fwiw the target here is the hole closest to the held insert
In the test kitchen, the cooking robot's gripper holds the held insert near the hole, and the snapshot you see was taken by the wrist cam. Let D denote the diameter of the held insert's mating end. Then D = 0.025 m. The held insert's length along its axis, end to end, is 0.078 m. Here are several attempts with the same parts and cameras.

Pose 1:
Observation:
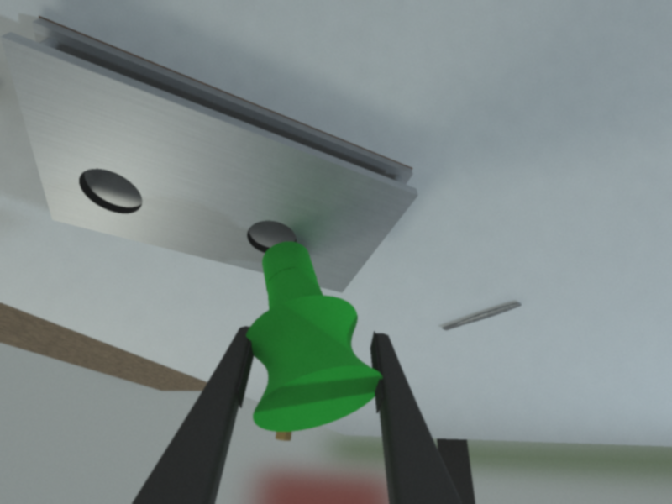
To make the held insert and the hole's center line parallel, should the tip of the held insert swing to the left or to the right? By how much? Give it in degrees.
15° right
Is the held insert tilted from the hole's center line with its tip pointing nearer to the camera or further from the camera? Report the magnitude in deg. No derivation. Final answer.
8° further
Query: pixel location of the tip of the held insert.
[285, 258]
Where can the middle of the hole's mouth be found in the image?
[271, 238]

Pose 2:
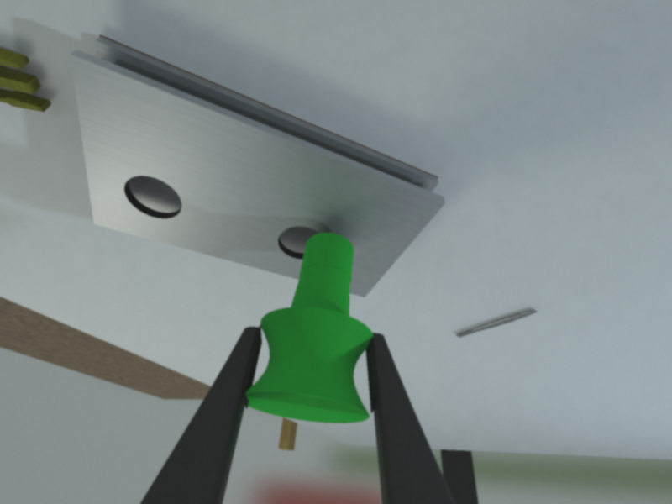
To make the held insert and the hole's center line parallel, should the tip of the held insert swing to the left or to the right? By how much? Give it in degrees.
5° left
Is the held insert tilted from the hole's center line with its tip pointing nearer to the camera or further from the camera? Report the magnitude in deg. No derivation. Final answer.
7° nearer
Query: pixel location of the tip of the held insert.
[330, 247]
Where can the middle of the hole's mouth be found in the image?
[301, 243]

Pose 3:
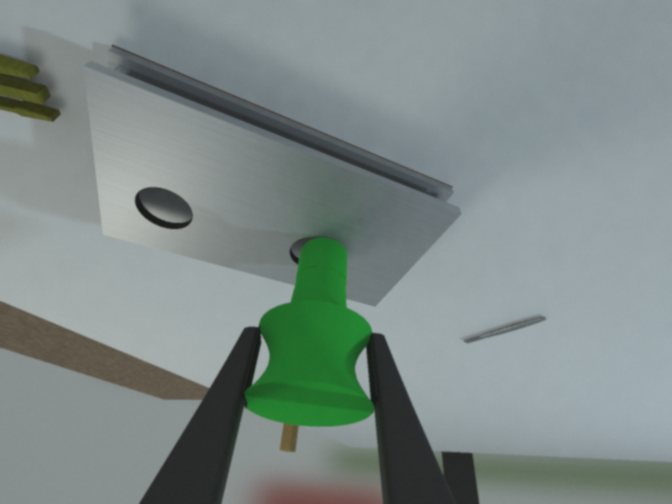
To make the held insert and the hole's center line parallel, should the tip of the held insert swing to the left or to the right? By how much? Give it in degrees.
2° left
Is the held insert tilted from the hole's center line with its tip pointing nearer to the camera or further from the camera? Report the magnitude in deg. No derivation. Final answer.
0°
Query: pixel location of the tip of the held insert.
[324, 253]
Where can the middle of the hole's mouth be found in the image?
[313, 253]

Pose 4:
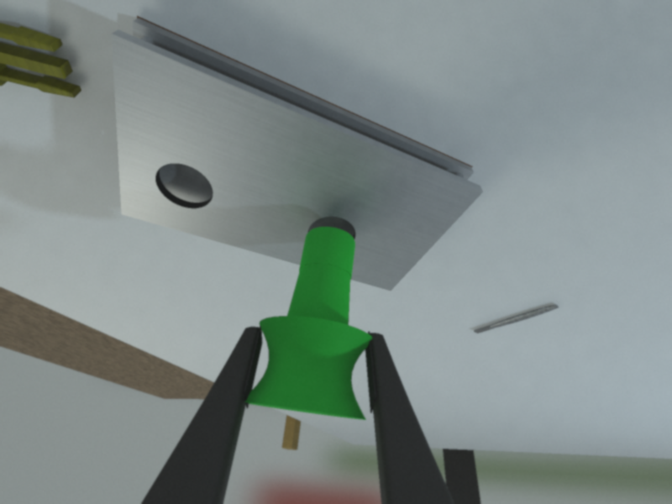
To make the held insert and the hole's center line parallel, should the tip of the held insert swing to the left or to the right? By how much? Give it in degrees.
6° left
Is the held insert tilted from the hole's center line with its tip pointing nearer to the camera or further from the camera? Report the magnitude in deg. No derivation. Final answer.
16° nearer
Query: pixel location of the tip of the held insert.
[330, 239]
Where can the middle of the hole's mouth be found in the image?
[331, 234]

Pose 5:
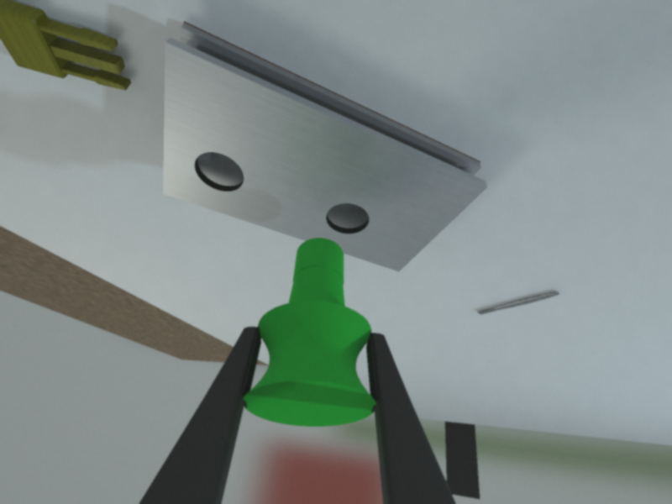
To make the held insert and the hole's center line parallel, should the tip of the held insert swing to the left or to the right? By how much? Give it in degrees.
3° right
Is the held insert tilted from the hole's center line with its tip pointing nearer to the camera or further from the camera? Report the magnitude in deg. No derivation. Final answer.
5° further
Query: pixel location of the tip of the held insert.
[320, 253]
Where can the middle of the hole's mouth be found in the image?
[347, 219]

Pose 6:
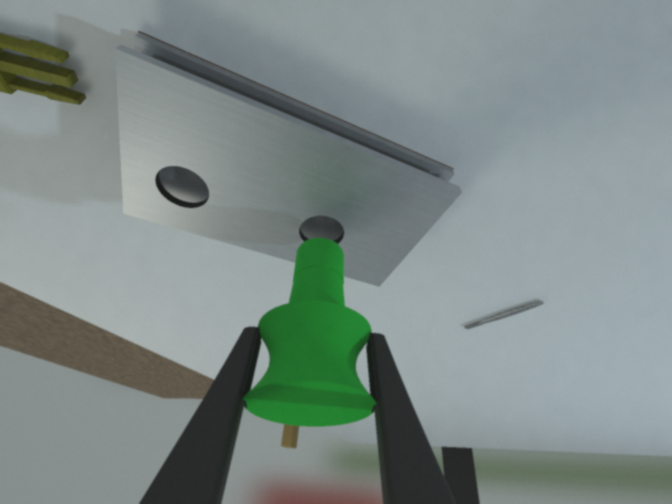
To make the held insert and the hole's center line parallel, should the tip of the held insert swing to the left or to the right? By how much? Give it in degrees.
0°
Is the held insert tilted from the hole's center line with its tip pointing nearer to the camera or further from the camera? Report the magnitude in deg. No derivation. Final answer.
0°
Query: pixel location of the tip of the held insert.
[320, 253]
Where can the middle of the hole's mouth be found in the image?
[321, 232]

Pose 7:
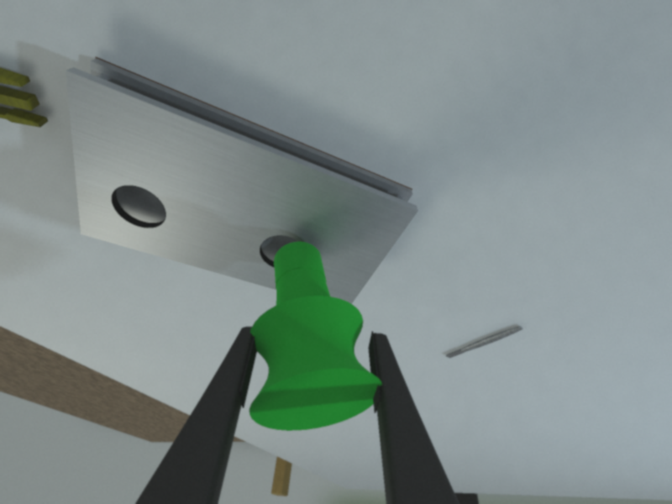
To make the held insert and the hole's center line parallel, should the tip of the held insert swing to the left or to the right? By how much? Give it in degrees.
11° right
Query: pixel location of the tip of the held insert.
[297, 258]
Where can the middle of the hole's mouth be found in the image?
[282, 253]

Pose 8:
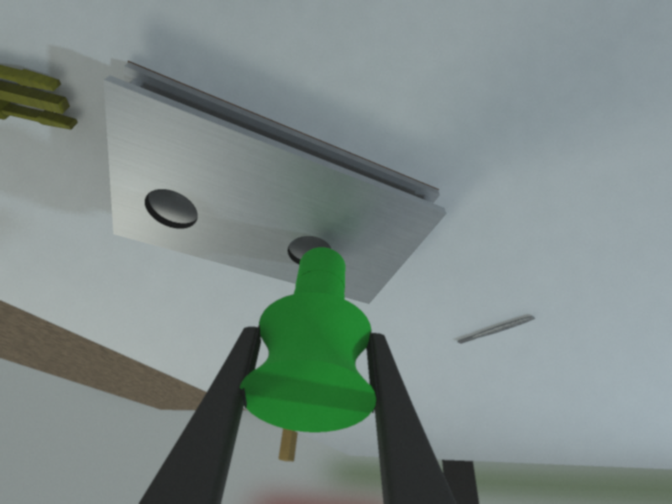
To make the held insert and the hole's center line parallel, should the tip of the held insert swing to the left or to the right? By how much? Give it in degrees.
2° left
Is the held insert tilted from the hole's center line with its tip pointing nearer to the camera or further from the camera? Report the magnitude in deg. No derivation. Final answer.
8° further
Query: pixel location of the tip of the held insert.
[322, 264]
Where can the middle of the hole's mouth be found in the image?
[309, 252]
